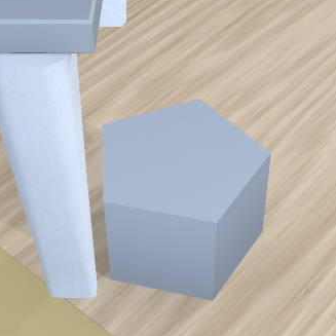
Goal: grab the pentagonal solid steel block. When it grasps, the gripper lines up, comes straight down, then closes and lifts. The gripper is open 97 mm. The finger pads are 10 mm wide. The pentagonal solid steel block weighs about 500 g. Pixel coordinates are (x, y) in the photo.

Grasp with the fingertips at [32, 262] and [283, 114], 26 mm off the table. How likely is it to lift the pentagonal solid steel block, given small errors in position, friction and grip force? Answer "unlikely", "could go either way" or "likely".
likely
